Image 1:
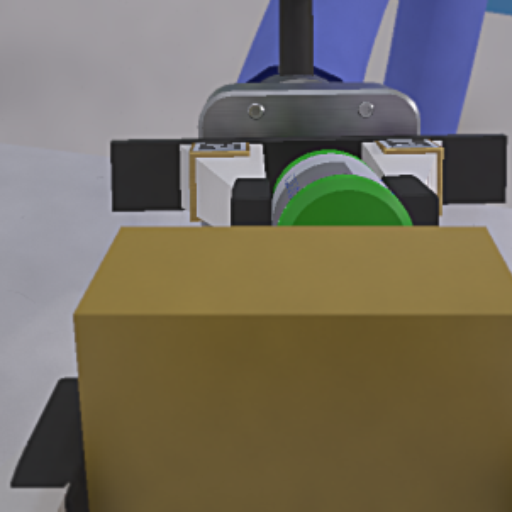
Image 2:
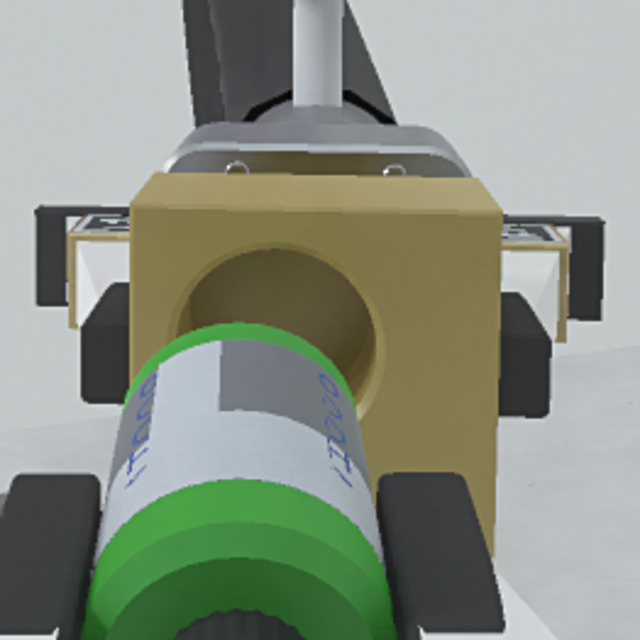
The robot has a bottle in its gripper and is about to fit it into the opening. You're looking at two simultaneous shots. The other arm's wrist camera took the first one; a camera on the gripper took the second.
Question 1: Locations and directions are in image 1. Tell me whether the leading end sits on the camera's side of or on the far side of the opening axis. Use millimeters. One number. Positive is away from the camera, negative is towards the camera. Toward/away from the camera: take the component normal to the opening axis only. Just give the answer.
-1.7

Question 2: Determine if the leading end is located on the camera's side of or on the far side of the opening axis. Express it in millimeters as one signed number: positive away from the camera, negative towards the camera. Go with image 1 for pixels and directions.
-1.7

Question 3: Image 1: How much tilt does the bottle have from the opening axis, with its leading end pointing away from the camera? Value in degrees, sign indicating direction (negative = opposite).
-9

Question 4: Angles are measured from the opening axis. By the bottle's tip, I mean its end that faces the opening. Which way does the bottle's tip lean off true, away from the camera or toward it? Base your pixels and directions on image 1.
Toward

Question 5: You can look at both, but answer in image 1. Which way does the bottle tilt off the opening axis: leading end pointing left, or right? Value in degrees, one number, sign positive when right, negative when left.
+5
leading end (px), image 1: (347, 250)
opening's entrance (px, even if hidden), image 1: (338, 350)
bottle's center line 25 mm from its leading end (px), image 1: (333, 219)
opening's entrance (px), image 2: (275, 349)
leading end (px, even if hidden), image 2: (239, 421)
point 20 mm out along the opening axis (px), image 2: (269, 400)
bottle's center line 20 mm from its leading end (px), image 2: (239, 527)
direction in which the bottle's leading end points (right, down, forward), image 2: [0.00, -0.24, 0.97]
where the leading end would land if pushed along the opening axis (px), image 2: (254, 335)
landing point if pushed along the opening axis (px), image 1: (358, 339)
